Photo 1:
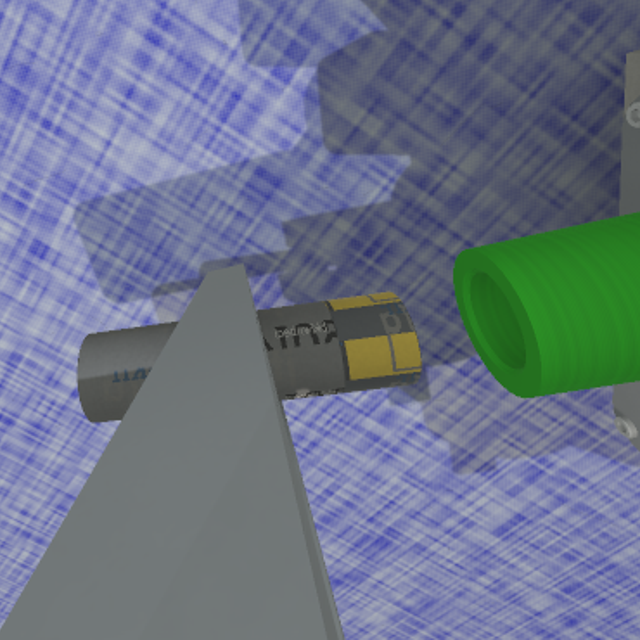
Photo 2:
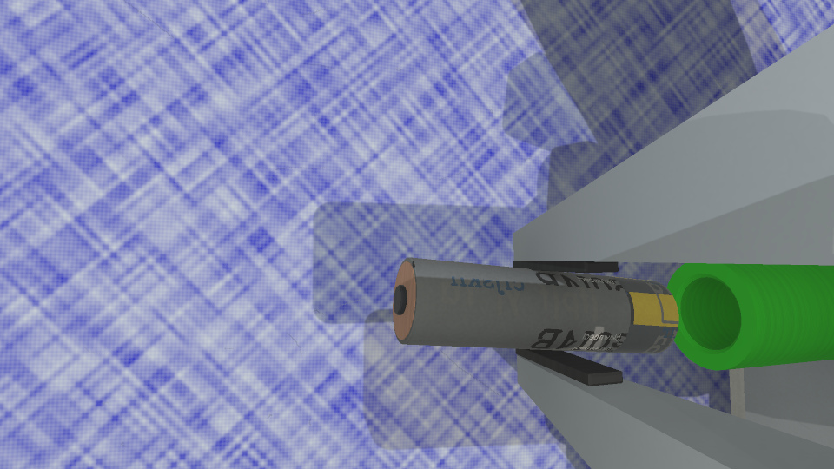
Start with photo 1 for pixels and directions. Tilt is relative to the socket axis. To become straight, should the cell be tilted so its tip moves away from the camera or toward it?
It should be tilted so its tip moves toward the camera.
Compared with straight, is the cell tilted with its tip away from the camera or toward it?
It's tilted with its tip away from the camera.
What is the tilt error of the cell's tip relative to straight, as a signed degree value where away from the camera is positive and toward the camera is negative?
+6°
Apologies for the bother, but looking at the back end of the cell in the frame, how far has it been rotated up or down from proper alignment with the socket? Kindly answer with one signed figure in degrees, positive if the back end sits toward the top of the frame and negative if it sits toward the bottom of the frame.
+3°
